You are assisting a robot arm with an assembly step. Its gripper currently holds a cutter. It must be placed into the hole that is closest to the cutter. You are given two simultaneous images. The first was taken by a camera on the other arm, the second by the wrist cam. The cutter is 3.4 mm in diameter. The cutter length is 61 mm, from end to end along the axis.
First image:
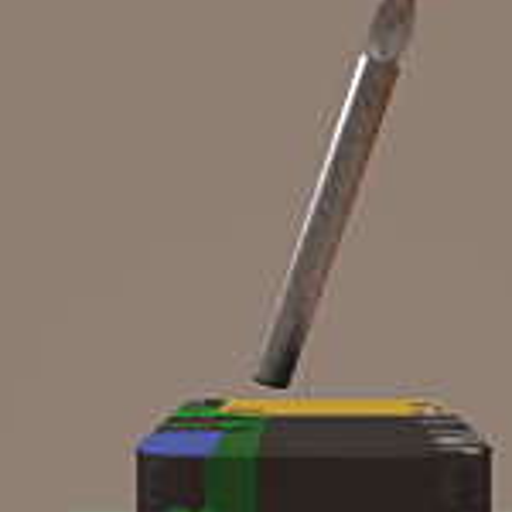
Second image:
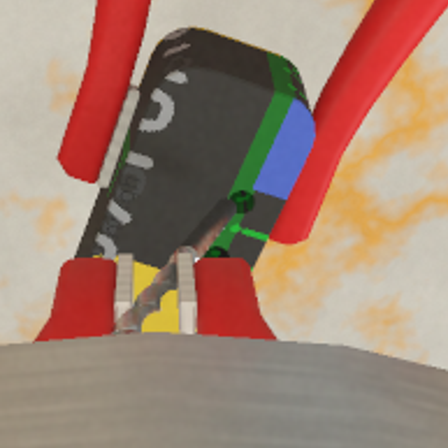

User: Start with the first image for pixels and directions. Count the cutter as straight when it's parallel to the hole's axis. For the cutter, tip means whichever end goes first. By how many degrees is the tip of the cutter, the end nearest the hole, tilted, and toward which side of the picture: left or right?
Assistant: 19° to the left
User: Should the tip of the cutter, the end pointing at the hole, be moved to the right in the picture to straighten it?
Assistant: Yes
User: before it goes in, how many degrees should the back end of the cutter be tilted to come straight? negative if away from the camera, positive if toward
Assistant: -9°
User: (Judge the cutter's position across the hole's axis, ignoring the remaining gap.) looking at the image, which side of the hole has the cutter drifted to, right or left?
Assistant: right
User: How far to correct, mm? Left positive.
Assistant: 2.9 mm
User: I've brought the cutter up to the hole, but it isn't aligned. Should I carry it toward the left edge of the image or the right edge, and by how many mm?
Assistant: The left edge, 2.9 mm
